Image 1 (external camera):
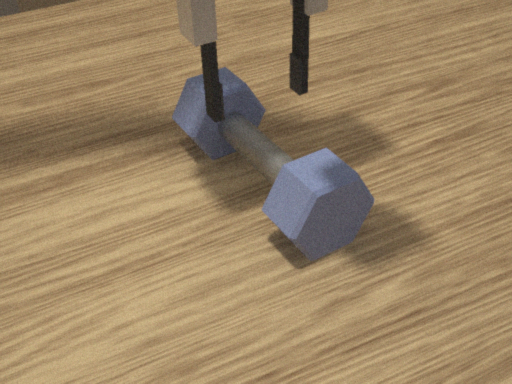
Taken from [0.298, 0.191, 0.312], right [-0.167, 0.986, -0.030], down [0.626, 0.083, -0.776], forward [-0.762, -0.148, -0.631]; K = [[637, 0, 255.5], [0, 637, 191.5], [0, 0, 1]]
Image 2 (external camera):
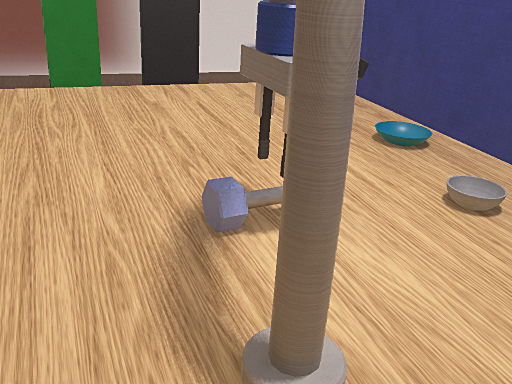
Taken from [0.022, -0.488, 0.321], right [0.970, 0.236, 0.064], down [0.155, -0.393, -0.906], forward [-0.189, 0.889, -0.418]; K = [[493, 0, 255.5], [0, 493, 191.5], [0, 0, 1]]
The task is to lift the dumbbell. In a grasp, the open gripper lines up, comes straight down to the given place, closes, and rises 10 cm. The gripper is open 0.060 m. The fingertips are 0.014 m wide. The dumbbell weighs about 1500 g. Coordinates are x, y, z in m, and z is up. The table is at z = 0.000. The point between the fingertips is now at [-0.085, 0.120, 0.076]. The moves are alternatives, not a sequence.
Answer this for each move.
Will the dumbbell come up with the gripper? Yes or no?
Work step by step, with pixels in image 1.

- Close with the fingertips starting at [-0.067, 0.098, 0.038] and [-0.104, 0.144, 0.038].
Open fingertips: [224, 159] and [294, 135]
Their height above the table: 0.038 m
Way in: clear.
The fingers overlap it by 0.004 m from their tips.
They meet a corner or a slope.
That's too steep for friction to hold.
Answer: No

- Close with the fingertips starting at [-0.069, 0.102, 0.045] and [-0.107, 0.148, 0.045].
Open fingertips: [230, 150] and [300, 126]
Their height above the table: 0.045 m
Way in: clear.
Between the pads: nothing. They close 0.003 m short of it.
Answer: No
